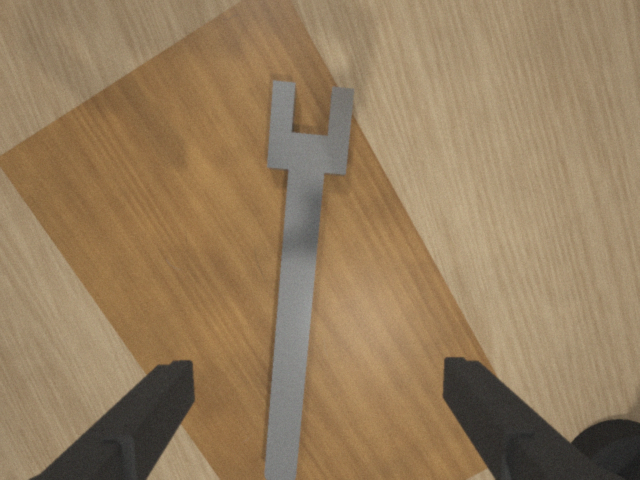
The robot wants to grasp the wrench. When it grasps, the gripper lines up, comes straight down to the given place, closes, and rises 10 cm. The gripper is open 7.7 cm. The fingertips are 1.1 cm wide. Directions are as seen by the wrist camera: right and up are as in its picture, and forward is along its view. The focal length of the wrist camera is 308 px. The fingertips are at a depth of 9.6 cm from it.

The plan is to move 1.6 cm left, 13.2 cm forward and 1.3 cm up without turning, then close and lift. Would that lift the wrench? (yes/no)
yes
